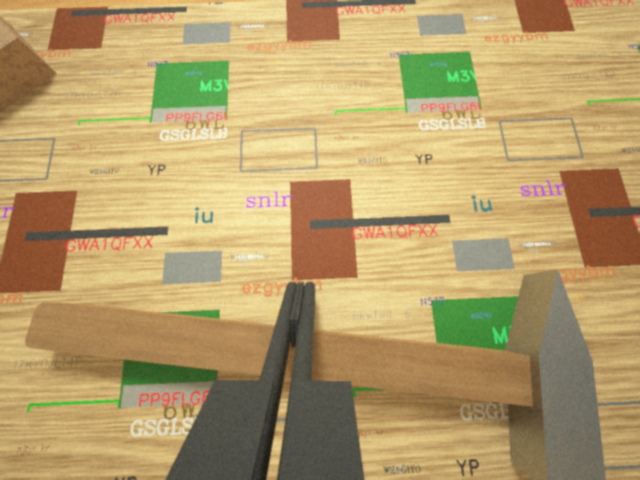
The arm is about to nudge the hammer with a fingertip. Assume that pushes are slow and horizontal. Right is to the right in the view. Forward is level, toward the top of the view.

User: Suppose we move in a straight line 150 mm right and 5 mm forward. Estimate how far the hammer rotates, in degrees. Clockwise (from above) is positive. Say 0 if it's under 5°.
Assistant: 29

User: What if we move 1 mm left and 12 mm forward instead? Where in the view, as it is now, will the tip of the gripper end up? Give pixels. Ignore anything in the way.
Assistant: [298, 270]

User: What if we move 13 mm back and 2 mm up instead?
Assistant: [300, 319]
